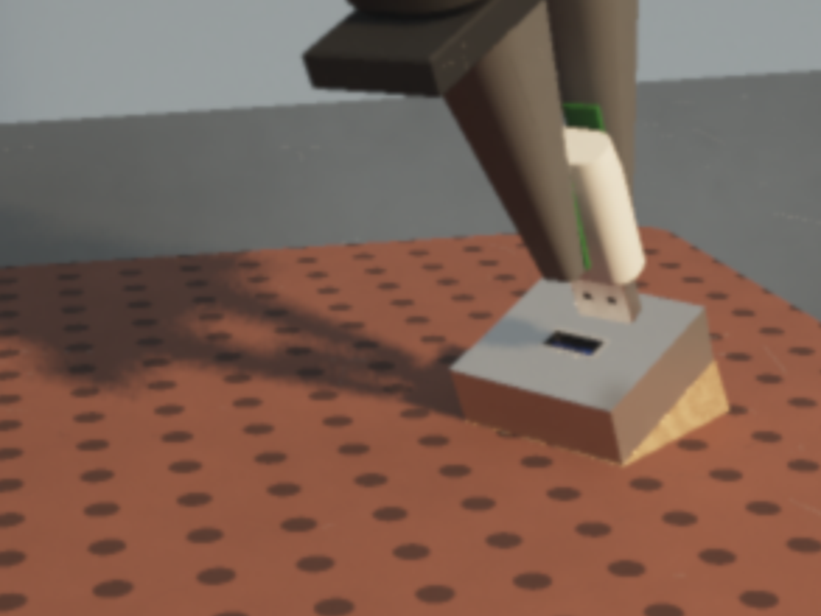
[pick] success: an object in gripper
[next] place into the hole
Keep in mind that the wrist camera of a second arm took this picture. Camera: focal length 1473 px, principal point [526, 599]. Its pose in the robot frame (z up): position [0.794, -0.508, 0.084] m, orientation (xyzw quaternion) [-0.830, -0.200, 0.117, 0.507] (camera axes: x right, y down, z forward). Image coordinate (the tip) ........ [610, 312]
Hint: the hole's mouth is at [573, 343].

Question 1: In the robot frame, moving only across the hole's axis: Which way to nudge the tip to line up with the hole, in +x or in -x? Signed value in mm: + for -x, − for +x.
11
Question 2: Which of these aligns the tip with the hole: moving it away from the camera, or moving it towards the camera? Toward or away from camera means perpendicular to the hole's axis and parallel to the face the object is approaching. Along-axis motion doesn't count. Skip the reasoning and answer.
away
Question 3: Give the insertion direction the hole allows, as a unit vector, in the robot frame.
[0.07, 0.36, -0.93]
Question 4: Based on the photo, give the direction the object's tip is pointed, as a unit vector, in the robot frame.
[0.04, 0.50, -0.87]
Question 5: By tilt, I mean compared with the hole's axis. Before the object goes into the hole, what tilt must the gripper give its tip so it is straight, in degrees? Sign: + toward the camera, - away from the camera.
+8°
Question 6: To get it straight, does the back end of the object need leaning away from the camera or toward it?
Away from the camera
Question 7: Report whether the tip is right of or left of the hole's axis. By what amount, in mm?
9 mm right
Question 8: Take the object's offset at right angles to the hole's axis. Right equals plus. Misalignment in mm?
9 mm
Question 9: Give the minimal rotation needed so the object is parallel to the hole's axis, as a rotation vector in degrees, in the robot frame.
[-9, -1, -1]
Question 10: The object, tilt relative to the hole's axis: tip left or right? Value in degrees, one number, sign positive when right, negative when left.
3
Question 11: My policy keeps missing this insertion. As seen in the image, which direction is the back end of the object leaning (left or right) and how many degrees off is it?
Left, 3 degrees
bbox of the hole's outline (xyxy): [541, 330, 605, 356]
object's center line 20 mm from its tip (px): [588, 233]
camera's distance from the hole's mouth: 30.6 cm
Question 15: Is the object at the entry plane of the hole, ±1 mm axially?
no
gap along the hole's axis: 10 mm
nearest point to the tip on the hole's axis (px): [563, 300]
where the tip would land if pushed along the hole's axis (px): [619, 355]
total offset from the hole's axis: 12 mm
